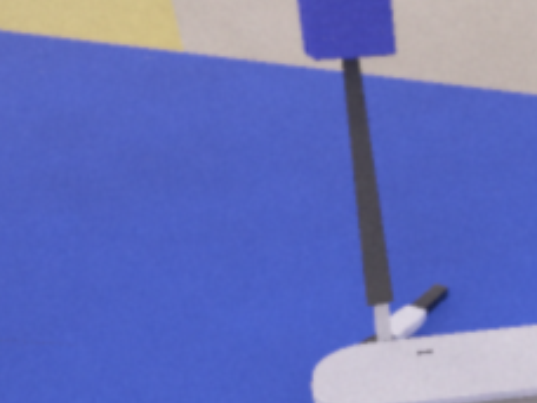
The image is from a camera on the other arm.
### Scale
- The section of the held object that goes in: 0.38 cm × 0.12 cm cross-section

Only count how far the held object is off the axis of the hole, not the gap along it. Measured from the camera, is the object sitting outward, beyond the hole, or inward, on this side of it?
Outward

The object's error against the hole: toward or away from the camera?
Away

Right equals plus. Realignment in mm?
9.7 mm

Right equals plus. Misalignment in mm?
-9.7 mm

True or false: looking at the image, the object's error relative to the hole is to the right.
False
